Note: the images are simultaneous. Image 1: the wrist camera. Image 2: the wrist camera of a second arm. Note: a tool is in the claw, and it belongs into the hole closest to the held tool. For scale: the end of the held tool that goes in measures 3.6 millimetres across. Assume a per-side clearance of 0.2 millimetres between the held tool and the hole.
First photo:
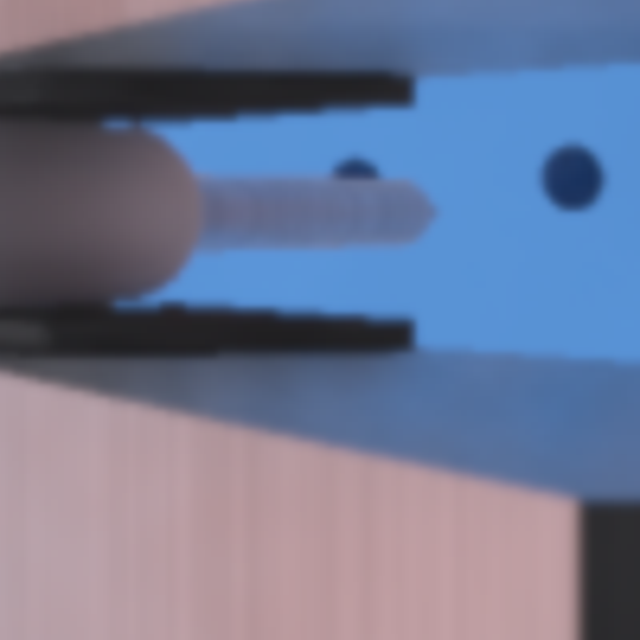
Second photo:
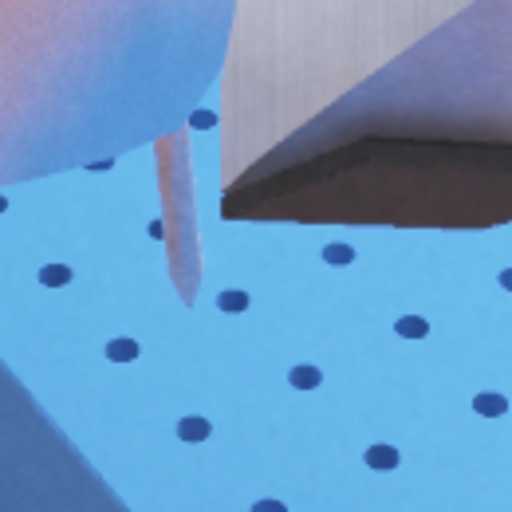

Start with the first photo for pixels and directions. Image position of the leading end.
(435, 212)
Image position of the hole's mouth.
(572, 178)
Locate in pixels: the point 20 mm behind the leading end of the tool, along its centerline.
(287, 212)
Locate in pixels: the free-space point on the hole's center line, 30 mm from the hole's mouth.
(326, 216)
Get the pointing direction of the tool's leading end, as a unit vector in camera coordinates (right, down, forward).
[0.47, 0.00, 0.88]
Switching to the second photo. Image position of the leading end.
(189, 307)
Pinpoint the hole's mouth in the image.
(193, 429)
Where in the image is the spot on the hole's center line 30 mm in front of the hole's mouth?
(188, 219)
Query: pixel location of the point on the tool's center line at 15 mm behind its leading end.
(178, 209)
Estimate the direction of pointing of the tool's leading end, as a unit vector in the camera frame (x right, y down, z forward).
[0.00, 0.58, 0.82]
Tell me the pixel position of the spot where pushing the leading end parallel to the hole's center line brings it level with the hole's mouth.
(192, 423)
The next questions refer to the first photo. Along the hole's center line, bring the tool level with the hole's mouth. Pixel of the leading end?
(567, 191)
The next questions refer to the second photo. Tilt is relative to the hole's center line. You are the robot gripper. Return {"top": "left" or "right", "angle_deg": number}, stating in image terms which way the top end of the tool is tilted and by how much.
{"top": "left", "angle_deg": 3.2}
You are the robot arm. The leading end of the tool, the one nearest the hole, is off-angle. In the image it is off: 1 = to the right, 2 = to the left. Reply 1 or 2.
1
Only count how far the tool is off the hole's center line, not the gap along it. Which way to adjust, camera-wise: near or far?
Near.
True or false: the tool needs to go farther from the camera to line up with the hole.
False
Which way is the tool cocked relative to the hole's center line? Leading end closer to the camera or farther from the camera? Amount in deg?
6.7° farther
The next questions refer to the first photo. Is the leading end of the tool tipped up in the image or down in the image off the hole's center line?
Down
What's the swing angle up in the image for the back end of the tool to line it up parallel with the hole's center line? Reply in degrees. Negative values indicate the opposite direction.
-3.4
